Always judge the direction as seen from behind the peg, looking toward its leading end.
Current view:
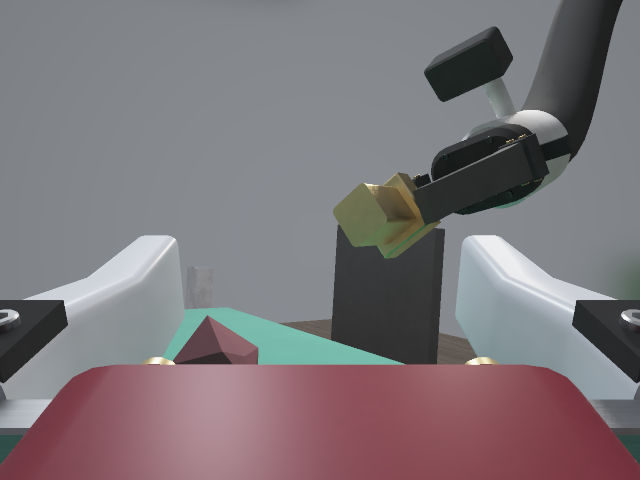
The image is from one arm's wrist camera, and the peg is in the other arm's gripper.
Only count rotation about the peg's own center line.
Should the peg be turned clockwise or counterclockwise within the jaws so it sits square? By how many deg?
23 degrees counterclockwise
